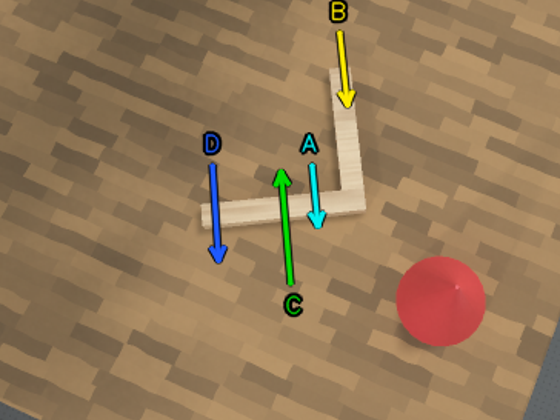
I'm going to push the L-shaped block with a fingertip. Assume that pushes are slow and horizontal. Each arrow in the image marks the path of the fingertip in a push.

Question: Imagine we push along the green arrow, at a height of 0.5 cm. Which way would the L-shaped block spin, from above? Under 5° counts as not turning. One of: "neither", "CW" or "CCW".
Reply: CW
